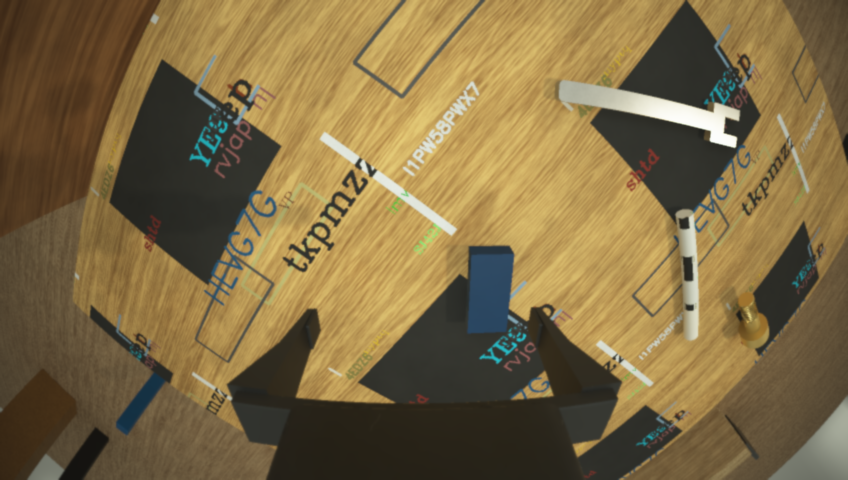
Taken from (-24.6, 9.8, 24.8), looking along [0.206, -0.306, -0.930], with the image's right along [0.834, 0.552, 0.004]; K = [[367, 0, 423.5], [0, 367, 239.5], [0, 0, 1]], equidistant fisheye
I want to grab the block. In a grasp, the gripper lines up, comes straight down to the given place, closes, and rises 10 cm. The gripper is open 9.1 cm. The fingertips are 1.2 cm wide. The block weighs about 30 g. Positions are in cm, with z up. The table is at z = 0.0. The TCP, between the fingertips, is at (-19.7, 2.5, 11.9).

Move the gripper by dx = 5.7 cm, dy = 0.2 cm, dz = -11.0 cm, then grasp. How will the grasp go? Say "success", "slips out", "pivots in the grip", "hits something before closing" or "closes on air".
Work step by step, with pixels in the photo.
Open fingertips: (428, 269) and (548, 267)
Their height above the table: 0.9 cm
Way in: clear.
The fingers overlap it by 0.7 cm from their tips.
Width at the pads: 3.0 cm
Once gripped, the pads press on it head-on.
Weight: about 30 g
Center of mass: (488, 290), 1.9 cm horizontally from the middle of where it's gripped
The pads can hold that.
Answer: success

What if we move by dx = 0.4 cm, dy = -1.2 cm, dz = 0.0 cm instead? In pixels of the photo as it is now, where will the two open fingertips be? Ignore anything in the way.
(316, 340) and (518, 339)

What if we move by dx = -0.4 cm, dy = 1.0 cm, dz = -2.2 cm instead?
(332, 274) and (525, 273)

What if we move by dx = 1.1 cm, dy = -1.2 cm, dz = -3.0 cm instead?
(341, 313) and (515, 311)

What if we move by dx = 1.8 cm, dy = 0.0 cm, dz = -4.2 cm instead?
(367, 292) and (533, 290)
